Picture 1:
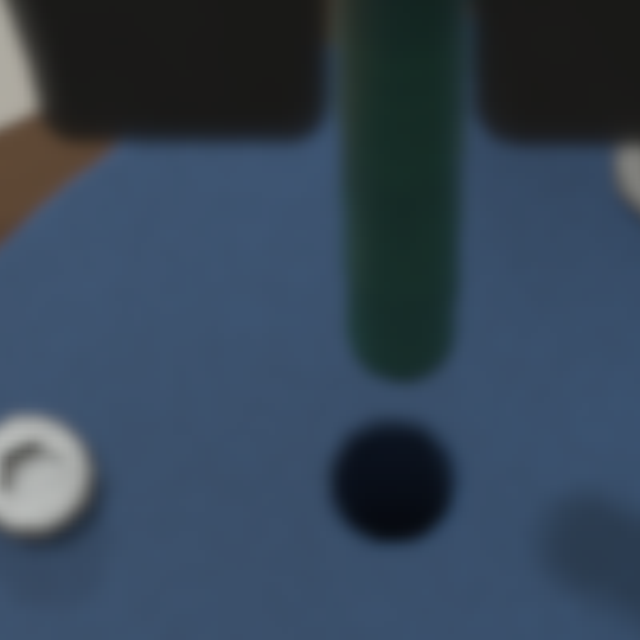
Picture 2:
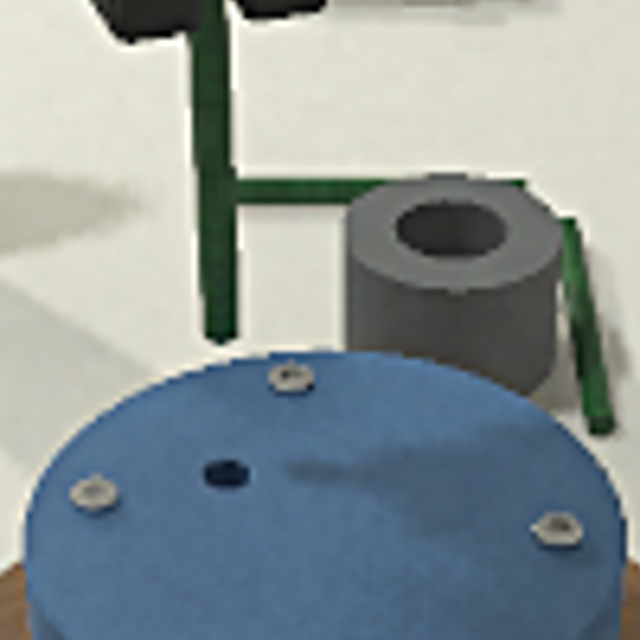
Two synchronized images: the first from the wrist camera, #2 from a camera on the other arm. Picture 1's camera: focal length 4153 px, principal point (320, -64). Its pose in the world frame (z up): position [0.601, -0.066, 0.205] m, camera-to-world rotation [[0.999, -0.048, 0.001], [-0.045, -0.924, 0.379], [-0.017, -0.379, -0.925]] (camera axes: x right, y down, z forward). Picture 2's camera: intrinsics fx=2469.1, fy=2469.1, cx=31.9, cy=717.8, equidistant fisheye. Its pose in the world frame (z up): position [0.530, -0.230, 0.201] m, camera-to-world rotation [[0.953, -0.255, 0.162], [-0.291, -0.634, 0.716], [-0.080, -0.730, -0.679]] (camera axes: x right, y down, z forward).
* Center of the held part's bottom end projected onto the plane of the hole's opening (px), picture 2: (226, 466)
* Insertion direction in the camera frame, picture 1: [0.02, 0.38, 0.93]
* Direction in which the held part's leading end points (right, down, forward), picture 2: [0.08, 0.73, 0.68]
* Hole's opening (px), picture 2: (227, 473)
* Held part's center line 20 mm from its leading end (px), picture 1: (402, 163)
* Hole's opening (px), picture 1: (394, 482)
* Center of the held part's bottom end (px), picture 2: (221, 334)
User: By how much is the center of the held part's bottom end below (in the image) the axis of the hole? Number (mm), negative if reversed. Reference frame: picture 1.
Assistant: -1.2
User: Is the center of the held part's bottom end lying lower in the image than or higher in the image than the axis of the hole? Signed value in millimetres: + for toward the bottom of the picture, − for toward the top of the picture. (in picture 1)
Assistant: -1.2
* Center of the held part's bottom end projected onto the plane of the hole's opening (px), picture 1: (401, 454)
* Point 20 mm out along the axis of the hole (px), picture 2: (221, 327)
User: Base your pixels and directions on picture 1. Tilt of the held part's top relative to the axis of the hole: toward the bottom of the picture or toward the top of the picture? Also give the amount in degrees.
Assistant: 0 deg
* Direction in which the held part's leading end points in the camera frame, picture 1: [0.02, 0.38, 0.93]
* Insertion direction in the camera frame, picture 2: [0.08, 0.73, 0.68]
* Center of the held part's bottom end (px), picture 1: (401, 331)
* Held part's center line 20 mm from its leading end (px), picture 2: (214, 177)
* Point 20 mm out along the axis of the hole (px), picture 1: (394, 349)
